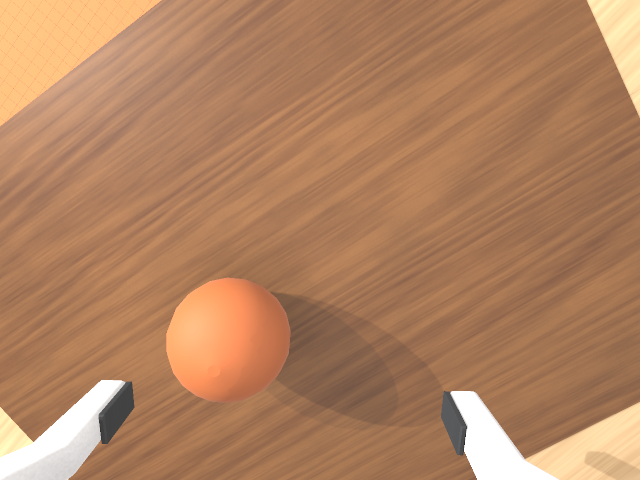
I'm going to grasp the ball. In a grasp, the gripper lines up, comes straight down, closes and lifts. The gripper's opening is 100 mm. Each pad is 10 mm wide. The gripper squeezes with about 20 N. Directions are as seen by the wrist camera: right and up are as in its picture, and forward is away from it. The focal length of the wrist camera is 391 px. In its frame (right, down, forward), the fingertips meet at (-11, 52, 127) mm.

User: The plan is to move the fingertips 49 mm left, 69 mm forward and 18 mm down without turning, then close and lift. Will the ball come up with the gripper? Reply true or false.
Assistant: false

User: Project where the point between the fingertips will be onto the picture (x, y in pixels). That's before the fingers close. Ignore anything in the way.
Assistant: (200, 378)

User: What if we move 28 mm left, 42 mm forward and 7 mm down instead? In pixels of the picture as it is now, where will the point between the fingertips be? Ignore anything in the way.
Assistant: (231, 376)
